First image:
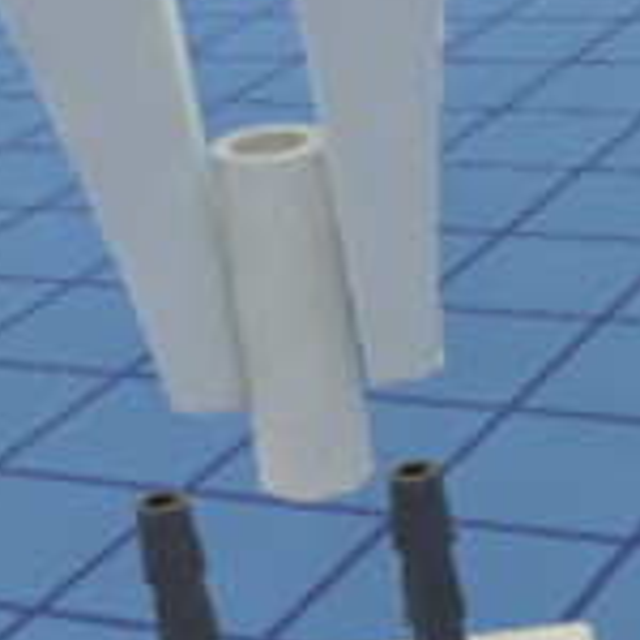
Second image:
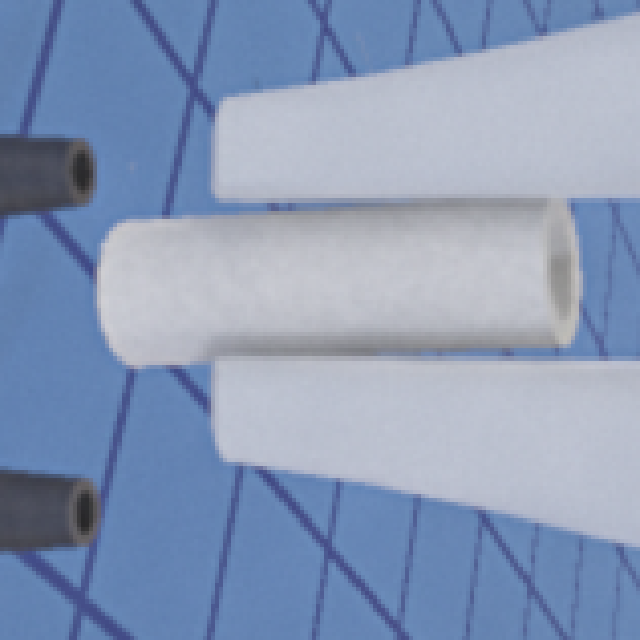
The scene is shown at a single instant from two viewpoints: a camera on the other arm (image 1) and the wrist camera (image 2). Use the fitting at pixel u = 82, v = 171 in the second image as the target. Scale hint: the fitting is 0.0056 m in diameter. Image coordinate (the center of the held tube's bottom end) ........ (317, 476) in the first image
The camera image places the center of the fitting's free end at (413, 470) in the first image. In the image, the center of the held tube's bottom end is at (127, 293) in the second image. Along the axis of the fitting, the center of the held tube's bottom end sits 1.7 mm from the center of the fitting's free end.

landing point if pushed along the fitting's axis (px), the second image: (103, 294)
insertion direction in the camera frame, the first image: [0.11, 0.89, 0.44]
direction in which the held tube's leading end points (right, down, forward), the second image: [-0.94, 0.06, 0.35]
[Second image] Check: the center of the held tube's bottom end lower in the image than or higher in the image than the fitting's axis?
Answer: lower
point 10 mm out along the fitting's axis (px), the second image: (228, 165)
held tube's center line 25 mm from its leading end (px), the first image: (275, 184)
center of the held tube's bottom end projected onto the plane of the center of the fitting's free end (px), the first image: (320, 495)
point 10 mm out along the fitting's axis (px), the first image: (396, 359)
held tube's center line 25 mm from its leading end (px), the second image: (506, 272)
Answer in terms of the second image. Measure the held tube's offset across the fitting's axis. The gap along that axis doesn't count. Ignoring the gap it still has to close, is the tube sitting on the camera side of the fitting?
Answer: No
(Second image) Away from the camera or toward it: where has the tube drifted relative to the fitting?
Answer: Away from it
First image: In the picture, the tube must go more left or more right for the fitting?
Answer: More right
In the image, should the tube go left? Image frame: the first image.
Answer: No
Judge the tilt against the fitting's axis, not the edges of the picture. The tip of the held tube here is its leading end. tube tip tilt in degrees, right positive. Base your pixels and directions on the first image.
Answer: -1.6
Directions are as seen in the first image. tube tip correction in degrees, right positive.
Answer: 1.6
